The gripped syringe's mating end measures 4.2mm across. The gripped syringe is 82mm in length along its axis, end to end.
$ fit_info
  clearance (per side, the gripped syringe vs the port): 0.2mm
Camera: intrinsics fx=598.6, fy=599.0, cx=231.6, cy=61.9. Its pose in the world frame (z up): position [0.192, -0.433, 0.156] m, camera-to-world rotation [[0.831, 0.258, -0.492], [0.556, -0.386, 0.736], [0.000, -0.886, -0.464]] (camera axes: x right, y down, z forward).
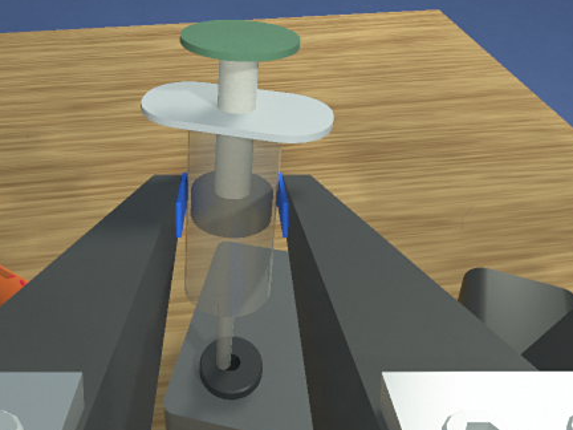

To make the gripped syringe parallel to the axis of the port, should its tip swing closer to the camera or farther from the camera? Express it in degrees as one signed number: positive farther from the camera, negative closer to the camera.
+9
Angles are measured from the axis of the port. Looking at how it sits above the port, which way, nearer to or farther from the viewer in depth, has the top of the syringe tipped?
Away from the viewer
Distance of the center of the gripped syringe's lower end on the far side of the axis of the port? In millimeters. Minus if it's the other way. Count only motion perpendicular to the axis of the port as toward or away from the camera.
-0.9
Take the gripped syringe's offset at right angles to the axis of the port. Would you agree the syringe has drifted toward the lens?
Yes
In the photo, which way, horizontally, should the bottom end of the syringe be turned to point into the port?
Right
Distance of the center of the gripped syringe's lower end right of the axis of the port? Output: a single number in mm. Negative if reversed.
-1.9
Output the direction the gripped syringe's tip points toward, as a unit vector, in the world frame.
[0.05, -0.15, -0.99]
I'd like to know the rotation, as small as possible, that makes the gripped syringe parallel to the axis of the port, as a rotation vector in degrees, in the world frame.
[9, 3, 0]
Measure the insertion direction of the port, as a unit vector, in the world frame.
[0.00, 0.00, -1.00]
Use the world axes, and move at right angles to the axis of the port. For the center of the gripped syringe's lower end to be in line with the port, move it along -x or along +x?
+x
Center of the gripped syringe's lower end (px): [223, 363]
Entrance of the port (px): [231, 362]
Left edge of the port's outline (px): [221, 362]
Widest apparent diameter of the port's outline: 19 px
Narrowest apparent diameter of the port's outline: 17 px
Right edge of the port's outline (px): [240, 362]
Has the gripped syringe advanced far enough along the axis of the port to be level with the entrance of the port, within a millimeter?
Yes
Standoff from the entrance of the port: 0.8 mm
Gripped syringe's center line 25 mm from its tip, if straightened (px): [222, 289]
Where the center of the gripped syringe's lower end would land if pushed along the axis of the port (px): [223, 366]
